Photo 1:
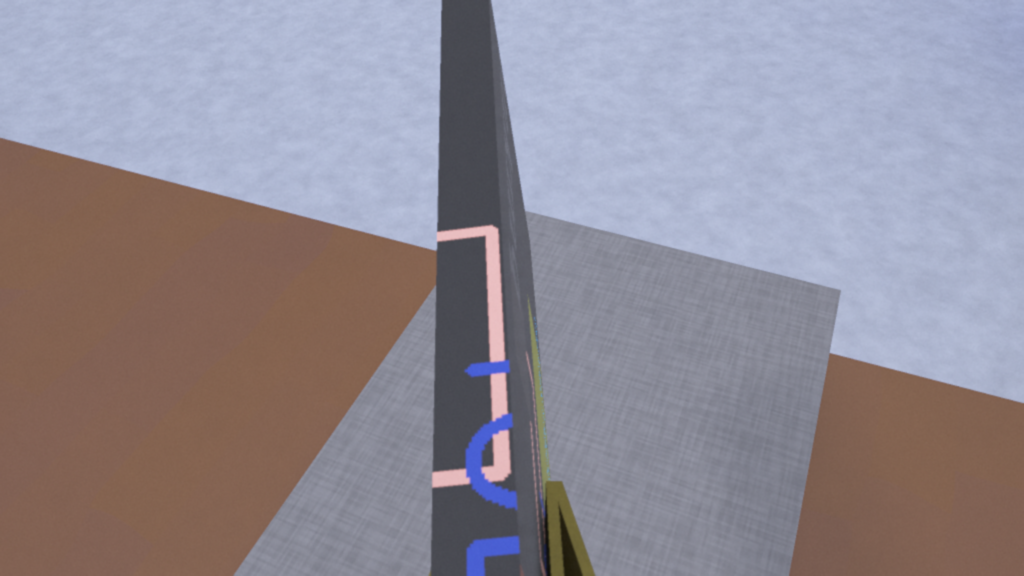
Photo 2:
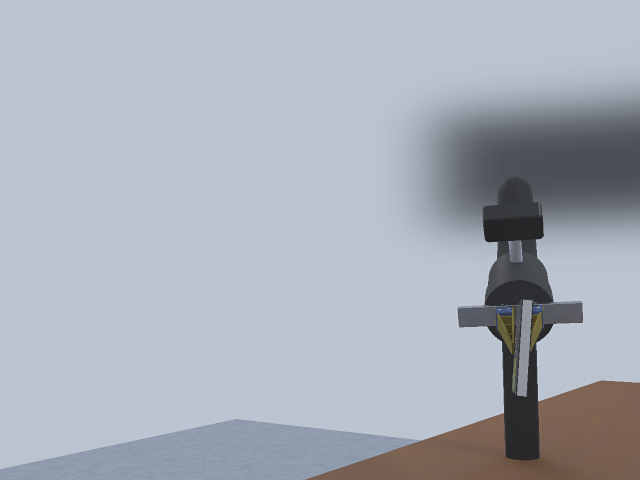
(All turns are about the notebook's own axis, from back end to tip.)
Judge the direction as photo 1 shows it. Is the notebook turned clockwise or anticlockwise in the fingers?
anticlockwise
